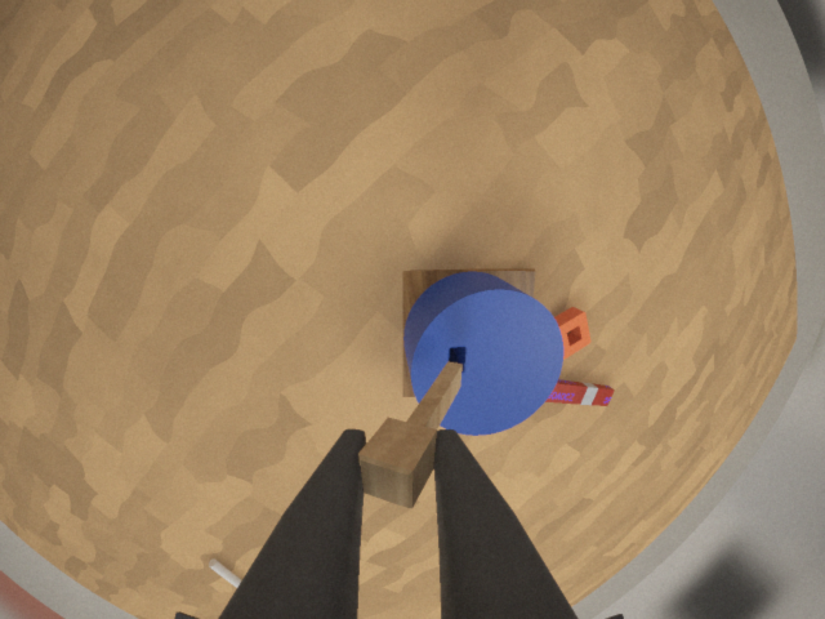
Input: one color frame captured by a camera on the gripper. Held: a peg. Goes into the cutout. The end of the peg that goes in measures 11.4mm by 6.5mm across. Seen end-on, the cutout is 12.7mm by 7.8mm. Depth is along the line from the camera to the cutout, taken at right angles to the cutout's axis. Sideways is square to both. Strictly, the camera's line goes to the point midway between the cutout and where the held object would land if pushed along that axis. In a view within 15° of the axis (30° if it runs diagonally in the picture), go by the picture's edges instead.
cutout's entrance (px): [457, 360]
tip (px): [454, 374]
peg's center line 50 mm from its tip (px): [407, 449]
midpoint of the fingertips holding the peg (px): [399, 441]
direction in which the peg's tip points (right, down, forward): [0.40, -0.32, 0.86]
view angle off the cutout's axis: 28 degrees
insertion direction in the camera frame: [-0.07, -0.30, 0.95]
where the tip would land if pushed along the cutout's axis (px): [447, 360]
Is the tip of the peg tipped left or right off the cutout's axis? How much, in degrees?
right, 26 degrees
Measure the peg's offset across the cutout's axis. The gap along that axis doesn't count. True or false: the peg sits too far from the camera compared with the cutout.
False
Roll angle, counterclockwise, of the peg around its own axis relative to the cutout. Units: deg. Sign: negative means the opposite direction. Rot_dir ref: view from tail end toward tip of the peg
0
